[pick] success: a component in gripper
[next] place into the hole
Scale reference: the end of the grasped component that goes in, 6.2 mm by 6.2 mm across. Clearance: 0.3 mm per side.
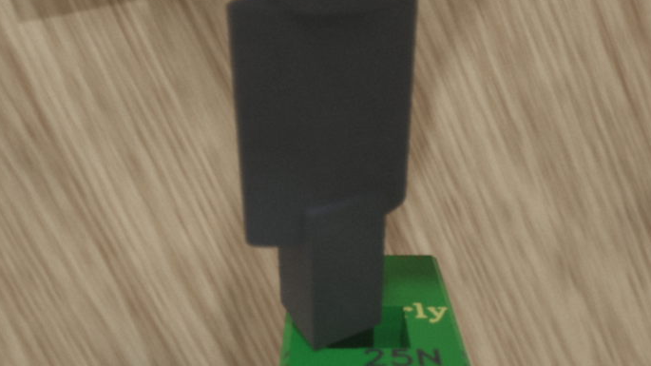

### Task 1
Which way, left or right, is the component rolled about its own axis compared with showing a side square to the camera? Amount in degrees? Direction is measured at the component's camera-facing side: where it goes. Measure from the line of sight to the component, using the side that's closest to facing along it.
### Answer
right, 28°
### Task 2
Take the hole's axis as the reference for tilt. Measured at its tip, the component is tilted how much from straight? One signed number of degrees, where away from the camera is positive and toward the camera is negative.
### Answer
+13°
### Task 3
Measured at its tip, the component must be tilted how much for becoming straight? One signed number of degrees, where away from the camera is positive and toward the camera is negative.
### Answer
-13°
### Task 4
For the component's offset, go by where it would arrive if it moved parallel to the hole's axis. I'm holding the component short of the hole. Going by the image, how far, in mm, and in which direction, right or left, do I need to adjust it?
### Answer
3.1 mm, right
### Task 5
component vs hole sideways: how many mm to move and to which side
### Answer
3.1 mm, right
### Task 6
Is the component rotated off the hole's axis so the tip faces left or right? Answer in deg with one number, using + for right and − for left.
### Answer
0
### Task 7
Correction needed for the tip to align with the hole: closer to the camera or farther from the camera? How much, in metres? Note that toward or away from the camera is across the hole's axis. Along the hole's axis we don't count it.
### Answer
farther, 0.0001 m
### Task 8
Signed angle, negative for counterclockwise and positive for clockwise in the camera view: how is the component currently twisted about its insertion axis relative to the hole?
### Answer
-28°
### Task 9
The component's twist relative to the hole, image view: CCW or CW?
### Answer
CCW
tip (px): (330, 314)
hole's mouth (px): (367, 326)
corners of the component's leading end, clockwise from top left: (280, 305), (344, 281), (381, 325), (313, 352)
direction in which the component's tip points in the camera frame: [-0.03, 0.86, 0.52]
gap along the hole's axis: 0.0011 m
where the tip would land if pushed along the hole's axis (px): (330, 326)
